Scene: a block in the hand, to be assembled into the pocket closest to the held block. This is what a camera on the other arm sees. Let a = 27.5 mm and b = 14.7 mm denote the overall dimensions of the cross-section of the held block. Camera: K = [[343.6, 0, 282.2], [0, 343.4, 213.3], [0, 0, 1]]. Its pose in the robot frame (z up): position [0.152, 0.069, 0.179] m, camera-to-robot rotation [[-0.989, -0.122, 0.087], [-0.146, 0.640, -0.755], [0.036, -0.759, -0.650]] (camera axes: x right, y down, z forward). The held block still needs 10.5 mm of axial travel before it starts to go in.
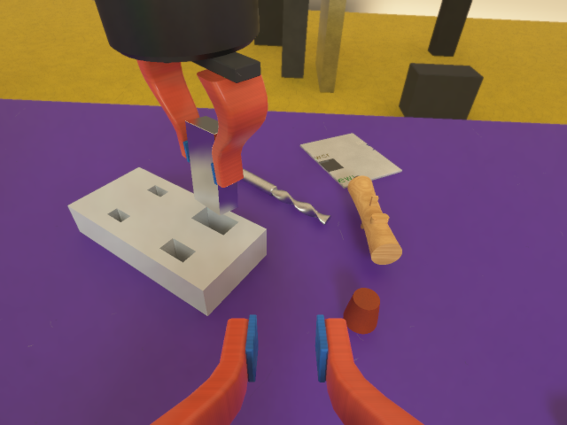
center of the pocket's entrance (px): (214, 220)
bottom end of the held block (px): (216, 203)
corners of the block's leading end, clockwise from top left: (194, 198), (212, 191), (238, 207), (220, 215)
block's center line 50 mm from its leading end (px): (210, 129)
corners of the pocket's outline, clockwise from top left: (191, 218), (207, 206), (238, 222), (223, 235)
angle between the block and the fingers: 9 degrees
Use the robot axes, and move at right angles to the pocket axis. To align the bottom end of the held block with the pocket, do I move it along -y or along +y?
+y
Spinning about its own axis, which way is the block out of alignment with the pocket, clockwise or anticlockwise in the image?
It's out clockwise.
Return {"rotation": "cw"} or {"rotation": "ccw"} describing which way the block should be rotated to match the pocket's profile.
{"rotation": "ccw"}
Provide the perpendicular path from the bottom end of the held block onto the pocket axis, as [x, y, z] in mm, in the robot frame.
[0.2, 5.2, 0.0]
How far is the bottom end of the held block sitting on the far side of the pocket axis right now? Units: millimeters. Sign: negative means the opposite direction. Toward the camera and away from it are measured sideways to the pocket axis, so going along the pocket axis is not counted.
+5
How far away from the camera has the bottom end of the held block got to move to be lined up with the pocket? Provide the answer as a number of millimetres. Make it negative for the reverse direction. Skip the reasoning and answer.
-5
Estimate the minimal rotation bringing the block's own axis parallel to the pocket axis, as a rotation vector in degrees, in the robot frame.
[-7, -1, 0]
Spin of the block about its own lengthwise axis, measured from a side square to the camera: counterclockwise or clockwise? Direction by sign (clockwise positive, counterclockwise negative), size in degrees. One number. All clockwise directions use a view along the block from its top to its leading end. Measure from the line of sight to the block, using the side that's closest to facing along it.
-35
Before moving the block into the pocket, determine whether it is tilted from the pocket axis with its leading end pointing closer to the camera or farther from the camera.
closer
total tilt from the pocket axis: 7 degrees
